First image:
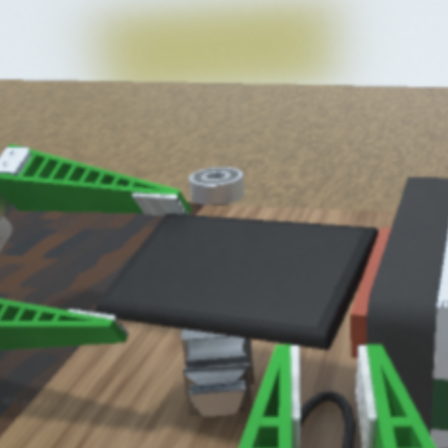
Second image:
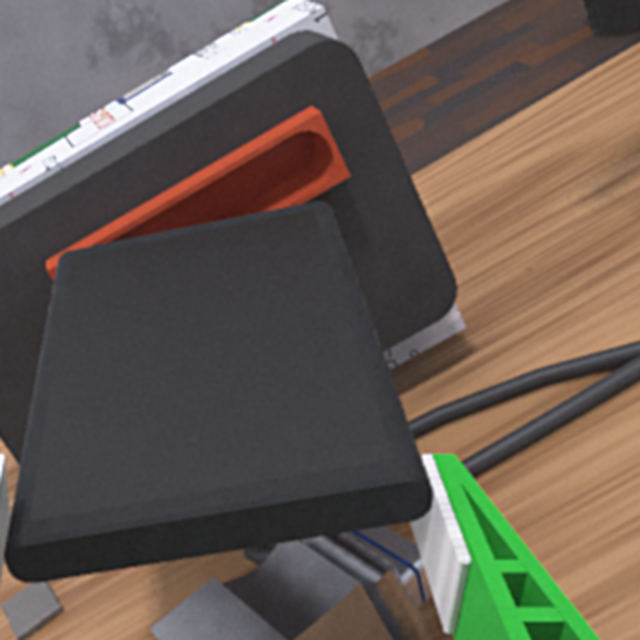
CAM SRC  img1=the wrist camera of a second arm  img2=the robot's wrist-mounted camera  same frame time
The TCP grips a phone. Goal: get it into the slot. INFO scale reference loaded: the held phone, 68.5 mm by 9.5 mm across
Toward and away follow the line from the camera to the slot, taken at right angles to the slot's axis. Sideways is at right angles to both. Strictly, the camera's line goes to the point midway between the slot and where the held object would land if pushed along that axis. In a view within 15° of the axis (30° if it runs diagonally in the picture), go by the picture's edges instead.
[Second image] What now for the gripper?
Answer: Swing the phone's tail end 10.5 degrees right and 3.1 degrees closer to the camera, pivoting on its tip. Roll it 16.2 degrees counterclockwise, as seen from its tail end. Move the phone 3.4 mm right. Then slide it straight in.
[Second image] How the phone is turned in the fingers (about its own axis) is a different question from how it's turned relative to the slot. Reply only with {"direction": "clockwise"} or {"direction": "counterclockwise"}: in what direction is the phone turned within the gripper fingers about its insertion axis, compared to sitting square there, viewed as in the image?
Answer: {"direction": "counterclockwise"}
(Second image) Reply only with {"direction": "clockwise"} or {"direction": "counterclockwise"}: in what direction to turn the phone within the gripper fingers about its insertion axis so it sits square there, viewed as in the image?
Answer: {"direction": "clockwise"}
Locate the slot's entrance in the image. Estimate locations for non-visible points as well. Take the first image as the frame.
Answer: (367, 286)
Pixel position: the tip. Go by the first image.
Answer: (355, 285)
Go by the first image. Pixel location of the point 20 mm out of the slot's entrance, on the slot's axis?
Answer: (318, 282)
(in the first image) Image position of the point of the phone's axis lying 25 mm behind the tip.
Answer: (299, 279)
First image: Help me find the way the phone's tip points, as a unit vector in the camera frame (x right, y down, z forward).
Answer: [0.90, 0.11, -0.42]
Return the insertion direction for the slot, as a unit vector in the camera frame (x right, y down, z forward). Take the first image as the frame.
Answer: [0.97, 0.07, -0.24]
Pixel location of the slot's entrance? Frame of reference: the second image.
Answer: (198, 223)
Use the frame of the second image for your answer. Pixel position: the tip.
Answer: (194, 242)
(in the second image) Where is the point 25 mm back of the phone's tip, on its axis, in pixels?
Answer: (197, 288)
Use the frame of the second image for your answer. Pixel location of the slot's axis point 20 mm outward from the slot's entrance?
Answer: (213, 246)
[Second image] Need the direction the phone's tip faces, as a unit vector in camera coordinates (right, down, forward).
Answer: [0.00, -0.54, 0.84]
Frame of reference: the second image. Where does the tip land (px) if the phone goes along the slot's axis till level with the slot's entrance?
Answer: (190, 236)
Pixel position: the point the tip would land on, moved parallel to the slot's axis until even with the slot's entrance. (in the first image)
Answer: (368, 286)
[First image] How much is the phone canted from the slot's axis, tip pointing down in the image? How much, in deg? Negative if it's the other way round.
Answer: 1.9
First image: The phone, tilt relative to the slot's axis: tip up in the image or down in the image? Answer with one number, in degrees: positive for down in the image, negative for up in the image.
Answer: 1.9
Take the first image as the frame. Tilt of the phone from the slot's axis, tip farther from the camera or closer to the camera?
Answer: Closer
